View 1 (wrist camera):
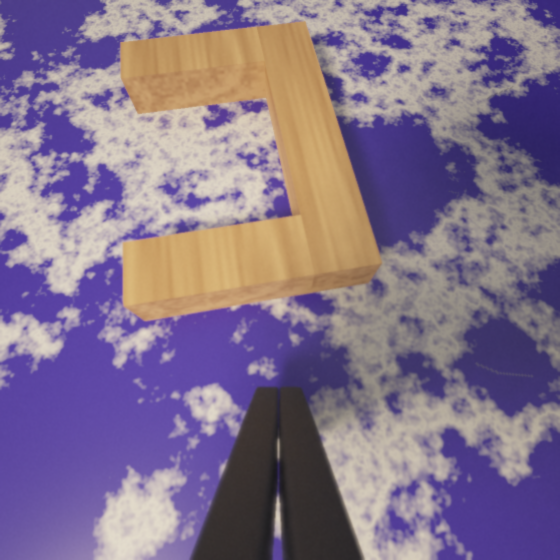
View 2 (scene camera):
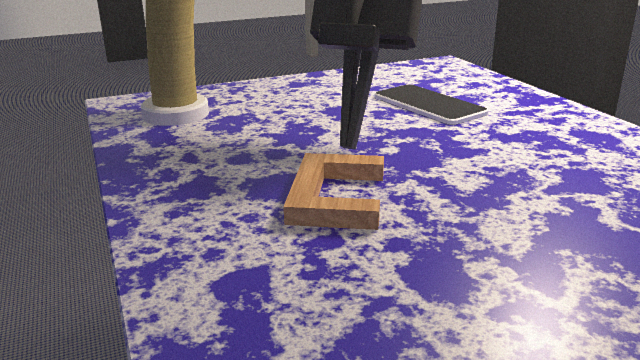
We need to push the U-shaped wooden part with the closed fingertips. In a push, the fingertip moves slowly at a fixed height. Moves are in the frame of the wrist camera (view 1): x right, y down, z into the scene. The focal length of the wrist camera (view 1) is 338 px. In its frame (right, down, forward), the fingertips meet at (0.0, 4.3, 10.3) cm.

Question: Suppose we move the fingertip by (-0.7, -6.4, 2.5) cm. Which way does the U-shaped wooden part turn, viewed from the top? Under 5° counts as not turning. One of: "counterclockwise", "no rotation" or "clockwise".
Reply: no rotation
